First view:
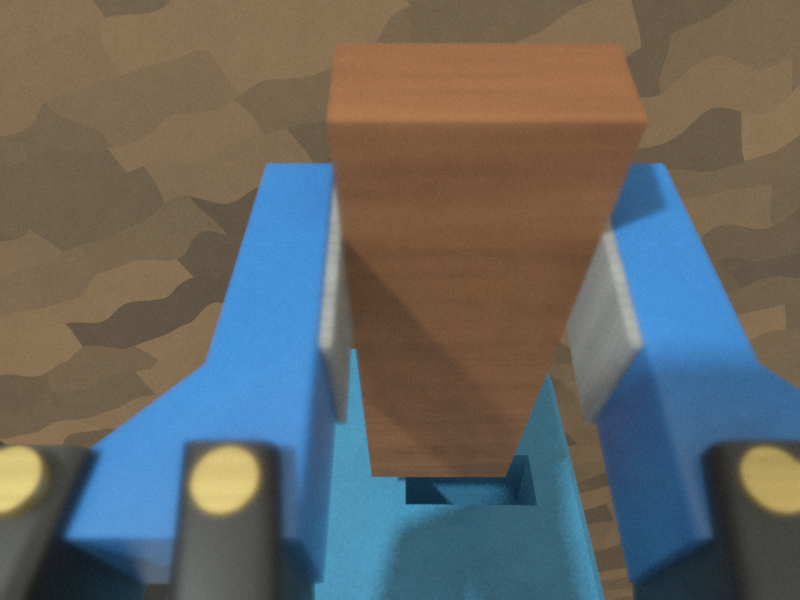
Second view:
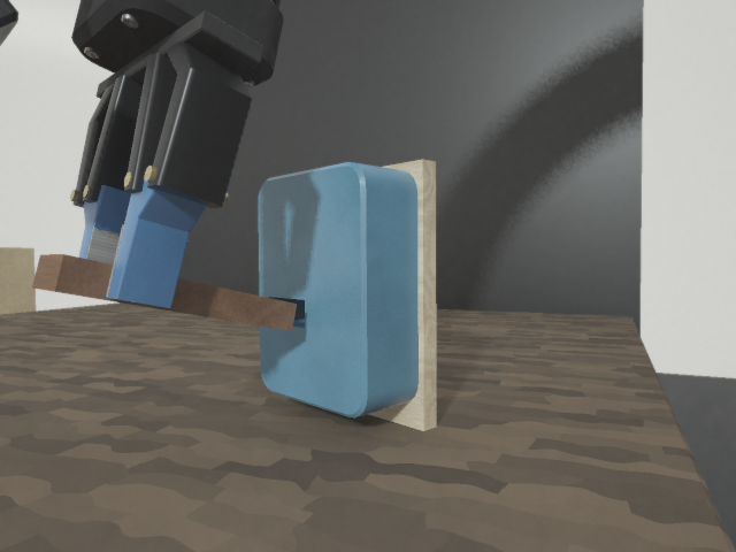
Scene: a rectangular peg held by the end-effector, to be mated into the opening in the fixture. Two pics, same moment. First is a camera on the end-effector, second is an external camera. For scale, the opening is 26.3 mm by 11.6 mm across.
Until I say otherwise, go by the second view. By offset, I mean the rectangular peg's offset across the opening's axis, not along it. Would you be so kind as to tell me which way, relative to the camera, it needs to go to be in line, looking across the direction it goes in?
Away from the camera

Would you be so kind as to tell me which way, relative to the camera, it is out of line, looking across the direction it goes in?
Toward the camera

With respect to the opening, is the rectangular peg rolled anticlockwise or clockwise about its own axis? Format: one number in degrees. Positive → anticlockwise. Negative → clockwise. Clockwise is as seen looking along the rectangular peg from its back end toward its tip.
0

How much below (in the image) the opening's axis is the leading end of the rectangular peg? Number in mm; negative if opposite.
1.0

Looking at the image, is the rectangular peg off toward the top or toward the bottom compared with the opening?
It's off toward the bottom of the image.

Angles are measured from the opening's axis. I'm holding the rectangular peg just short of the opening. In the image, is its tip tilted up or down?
Down

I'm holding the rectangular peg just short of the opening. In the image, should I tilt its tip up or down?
Up

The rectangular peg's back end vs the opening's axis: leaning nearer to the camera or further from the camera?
nearer

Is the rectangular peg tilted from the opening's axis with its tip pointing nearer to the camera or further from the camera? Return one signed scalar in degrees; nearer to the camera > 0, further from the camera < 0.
-3
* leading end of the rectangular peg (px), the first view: x=437, y=449
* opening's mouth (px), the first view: x=469, y=478
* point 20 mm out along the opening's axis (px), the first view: x=478, y=419
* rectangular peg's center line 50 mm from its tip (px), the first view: x=454, y=307
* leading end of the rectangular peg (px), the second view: x=275, y=315
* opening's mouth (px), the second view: x=286, y=311
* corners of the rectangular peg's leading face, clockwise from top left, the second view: x=260, y=300, x=296, y=303, x=292, y=331, x=255, y=325
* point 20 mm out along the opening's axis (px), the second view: x=245, y=315
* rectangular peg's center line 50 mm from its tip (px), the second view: x=157, y=292
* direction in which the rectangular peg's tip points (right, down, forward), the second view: [0.70, 0.20, 0.69]
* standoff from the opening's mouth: 10.2 mm
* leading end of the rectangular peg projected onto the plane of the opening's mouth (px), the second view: x=296, y=313
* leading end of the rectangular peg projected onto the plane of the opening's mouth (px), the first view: x=435, y=478

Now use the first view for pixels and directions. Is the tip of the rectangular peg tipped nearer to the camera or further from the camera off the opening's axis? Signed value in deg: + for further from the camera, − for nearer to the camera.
14

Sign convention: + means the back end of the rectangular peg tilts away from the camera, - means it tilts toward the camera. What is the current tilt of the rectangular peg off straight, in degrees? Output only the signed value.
-14

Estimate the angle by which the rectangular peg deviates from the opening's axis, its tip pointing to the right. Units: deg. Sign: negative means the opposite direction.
-1
